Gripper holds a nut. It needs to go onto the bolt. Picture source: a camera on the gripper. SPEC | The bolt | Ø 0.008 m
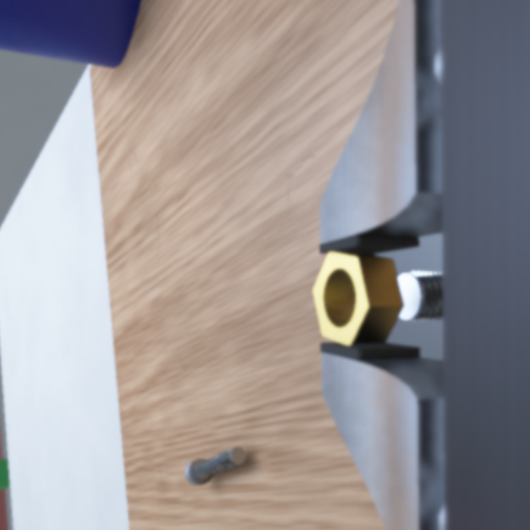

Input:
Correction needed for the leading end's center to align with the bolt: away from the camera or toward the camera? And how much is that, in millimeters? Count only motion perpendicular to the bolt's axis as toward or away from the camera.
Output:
Away, 2 mm
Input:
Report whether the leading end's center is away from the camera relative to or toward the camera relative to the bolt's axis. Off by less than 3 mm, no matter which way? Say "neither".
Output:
neither
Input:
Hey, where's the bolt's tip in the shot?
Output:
(405, 296)
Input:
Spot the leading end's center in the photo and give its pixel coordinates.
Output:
(376, 297)
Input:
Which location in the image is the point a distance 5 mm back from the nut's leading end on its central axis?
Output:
(349, 297)
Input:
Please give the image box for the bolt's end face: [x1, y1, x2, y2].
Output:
[391, 272, 421, 320]
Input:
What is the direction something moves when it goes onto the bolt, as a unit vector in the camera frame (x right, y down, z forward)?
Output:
[0.80, -0.01, 0.60]
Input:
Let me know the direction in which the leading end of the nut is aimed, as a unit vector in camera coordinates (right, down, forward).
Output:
[0.80, -0.01, 0.60]
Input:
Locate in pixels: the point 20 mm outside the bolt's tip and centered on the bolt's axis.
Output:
(297, 297)
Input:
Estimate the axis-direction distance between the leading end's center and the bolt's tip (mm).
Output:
7 mm
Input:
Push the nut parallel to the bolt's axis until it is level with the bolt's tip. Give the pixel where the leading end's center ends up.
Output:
(414, 297)
